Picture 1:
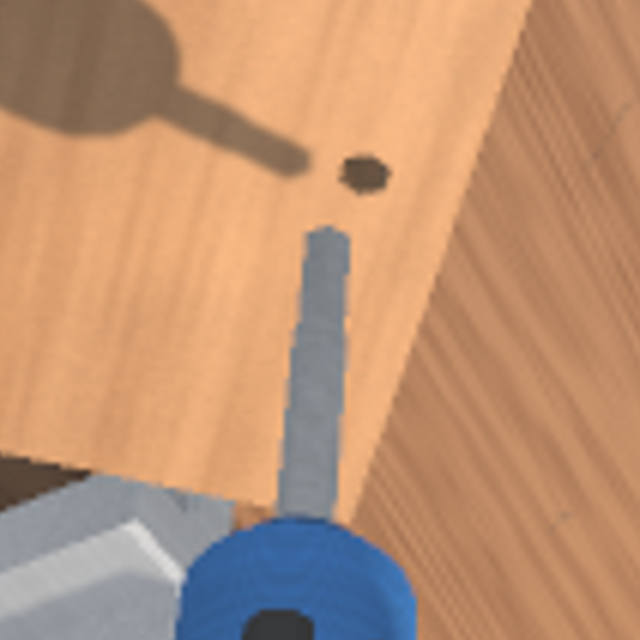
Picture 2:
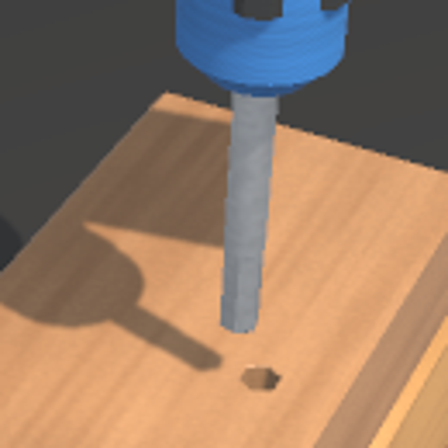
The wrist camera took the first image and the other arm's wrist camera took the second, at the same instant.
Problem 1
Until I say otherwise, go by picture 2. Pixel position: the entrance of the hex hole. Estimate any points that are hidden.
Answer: (260, 377)
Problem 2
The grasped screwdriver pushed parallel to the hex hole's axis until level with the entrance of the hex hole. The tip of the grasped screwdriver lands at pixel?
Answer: (234, 377)
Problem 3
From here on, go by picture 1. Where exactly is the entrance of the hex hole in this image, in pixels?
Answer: (364, 175)
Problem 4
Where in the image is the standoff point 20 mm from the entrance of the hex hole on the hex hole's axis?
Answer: (352, 361)
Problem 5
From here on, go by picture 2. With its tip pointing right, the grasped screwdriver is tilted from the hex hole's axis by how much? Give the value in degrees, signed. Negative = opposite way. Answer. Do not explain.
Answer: 0.0
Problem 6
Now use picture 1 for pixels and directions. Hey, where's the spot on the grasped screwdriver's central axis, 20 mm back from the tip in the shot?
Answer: (311, 444)
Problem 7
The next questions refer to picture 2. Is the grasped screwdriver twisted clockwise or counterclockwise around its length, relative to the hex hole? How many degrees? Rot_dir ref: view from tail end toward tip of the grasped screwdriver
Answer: Unclear from this view: somewhere between 4.0 deg counterclockwise and 36.0 deg counterclockwise. I'd look again from closer, or from another side.
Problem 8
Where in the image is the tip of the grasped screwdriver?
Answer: (238, 323)
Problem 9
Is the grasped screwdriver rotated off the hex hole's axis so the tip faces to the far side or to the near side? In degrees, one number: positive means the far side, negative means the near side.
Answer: 0.0
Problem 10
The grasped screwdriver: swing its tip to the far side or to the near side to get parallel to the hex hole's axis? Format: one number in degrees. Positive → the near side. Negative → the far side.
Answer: 0.0
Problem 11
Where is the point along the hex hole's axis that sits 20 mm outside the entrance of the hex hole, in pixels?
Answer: (273, 221)
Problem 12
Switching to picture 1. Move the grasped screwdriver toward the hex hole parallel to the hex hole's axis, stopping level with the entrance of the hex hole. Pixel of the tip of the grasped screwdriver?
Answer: (333, 181)
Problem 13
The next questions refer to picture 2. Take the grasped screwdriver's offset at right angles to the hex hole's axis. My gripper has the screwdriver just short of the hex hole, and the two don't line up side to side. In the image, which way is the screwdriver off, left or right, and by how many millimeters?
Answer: Left, 2.7 mm
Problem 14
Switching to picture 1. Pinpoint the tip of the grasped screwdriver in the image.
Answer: (328, 242)
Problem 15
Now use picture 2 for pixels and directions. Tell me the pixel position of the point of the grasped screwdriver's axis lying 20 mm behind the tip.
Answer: (250, 160)
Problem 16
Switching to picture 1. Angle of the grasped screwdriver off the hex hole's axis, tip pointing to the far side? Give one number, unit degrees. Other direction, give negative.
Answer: 0.0
